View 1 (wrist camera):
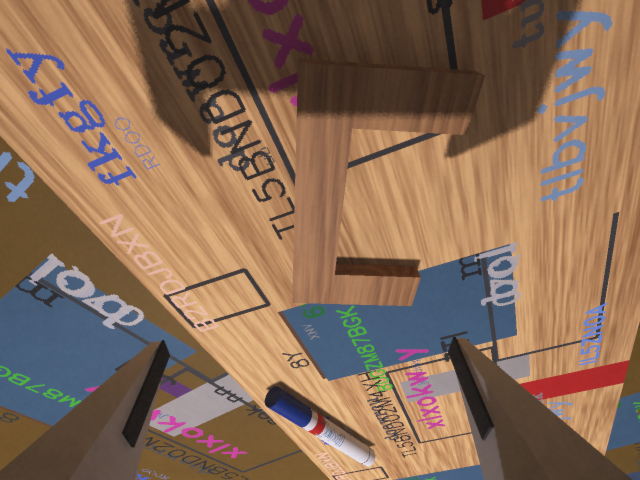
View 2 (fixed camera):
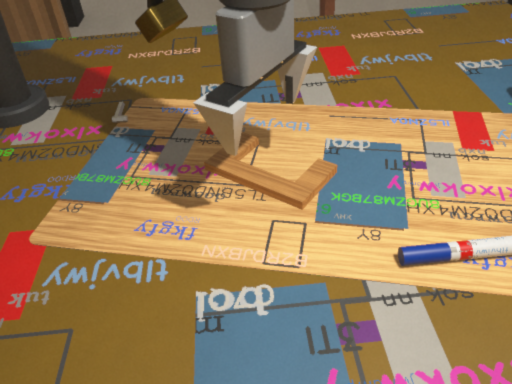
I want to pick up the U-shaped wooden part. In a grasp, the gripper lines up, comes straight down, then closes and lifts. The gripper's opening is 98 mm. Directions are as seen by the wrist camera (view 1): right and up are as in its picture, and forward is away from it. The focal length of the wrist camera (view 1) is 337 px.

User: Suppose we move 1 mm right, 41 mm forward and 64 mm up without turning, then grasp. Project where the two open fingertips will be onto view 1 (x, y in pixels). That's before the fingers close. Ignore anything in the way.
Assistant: (209, 181) and (419, 181)

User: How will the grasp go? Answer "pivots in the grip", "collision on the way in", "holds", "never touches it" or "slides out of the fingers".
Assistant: holds
